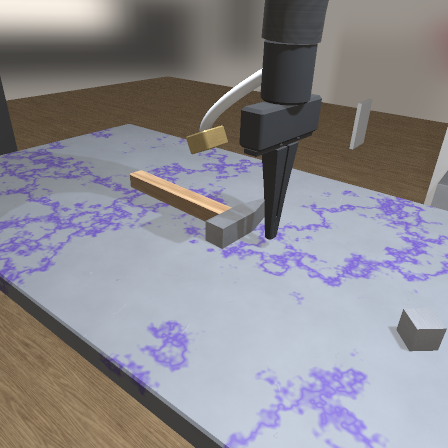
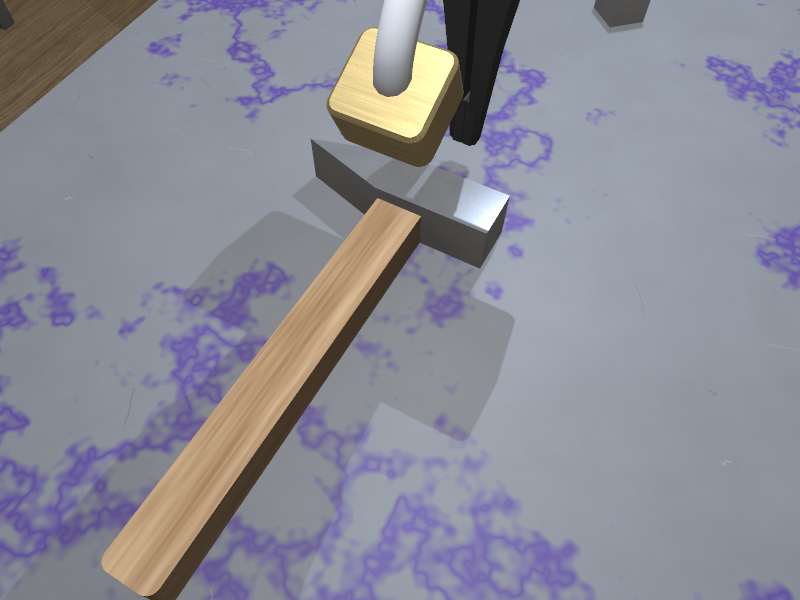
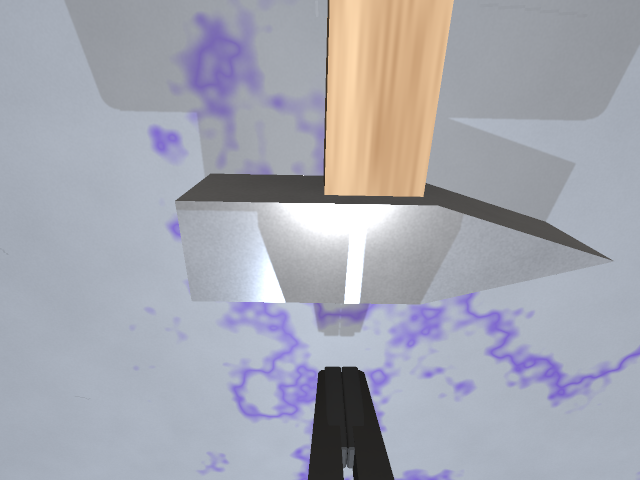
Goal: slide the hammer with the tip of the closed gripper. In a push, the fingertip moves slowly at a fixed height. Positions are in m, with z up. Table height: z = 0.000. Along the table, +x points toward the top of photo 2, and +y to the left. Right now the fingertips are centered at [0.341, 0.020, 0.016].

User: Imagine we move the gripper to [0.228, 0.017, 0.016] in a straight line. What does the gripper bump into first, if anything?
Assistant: The hammer
